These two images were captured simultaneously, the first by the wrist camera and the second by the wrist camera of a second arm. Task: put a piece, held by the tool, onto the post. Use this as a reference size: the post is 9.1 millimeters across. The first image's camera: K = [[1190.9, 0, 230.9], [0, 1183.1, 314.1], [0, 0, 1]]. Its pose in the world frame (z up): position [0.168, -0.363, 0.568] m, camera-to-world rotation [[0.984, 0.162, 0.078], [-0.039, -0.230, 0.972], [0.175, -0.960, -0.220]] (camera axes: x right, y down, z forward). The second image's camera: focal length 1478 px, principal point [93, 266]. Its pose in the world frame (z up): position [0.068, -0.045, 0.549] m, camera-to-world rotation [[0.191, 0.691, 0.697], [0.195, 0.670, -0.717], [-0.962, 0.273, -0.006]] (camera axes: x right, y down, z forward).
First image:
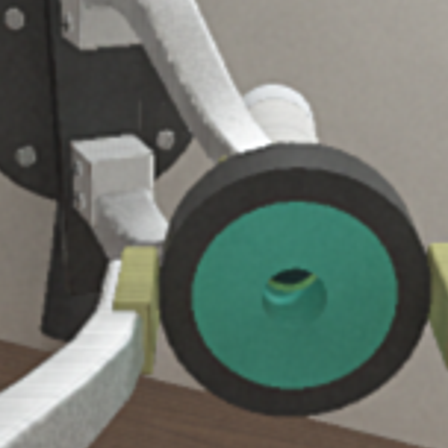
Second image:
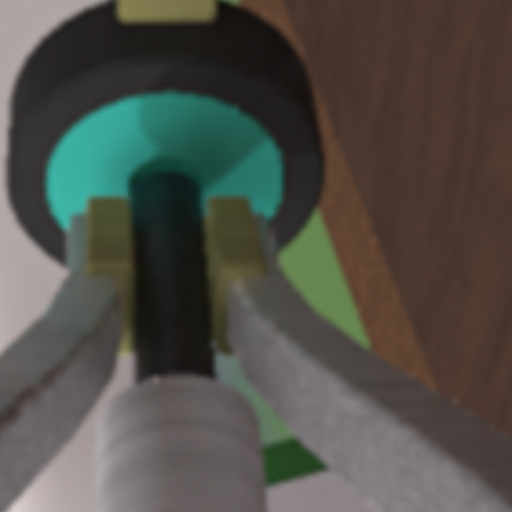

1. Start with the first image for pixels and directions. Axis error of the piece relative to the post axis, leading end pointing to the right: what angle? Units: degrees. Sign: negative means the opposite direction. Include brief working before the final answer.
Leading end at [290, 263]
10 mm back along its center line: [293, 288]
If it were straight, that would be at [293, 288]
The difference has a component of 0.0 px to the left
At about 6.78 px/mm, that's 0.0 / 6.78 = 0.0 mm
Its back end leans asin(0.0 / 10) = 0° that way
Final answer: 0

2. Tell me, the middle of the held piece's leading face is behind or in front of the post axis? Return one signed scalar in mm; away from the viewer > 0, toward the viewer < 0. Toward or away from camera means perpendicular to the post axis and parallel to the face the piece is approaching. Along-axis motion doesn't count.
0.0
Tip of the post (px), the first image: [289, 258]
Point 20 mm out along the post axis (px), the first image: [296, 310]
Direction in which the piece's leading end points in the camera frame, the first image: [0.00, -0.42, 0.91]
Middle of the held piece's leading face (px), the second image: [165, 186]
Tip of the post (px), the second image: [165, 197]
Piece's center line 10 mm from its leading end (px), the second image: [162, 134]
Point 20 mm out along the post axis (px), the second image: [160, 96]
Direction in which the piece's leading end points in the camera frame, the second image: [0.00, 0.71, -0.70]
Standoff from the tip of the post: 2.1 mm
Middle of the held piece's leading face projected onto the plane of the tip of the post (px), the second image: [165, 197]
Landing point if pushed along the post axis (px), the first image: [289, 258]
